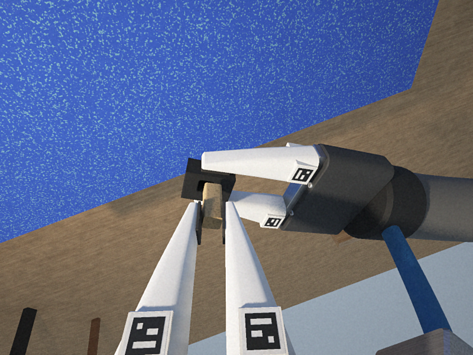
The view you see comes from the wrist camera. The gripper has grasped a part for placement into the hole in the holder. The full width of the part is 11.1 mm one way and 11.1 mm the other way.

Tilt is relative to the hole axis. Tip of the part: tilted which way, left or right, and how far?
2° to the left
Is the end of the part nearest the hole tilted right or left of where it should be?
left
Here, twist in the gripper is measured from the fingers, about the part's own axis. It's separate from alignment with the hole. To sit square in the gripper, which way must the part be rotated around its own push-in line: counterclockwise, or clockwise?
It must be rotated counterclockwise, by 13 degrees.
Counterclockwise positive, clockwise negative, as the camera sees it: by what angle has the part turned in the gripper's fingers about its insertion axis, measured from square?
-13°
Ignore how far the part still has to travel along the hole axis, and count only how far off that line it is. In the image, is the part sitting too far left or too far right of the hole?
Right
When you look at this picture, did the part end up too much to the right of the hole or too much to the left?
right
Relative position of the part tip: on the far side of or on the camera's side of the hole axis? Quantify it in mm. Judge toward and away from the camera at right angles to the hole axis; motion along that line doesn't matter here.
Camera's side, 7.2 mm
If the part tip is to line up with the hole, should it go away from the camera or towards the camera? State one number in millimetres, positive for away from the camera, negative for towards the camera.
7.2
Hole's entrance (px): (206, 187)
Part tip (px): (212, 189)
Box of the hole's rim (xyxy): [196, 180, 215, 194]
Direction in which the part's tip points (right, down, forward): [-0.07, -0.67, 0.74]
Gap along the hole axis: 8.7 mm
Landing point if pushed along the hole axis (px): (212, 180)
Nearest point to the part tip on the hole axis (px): (205, 196)
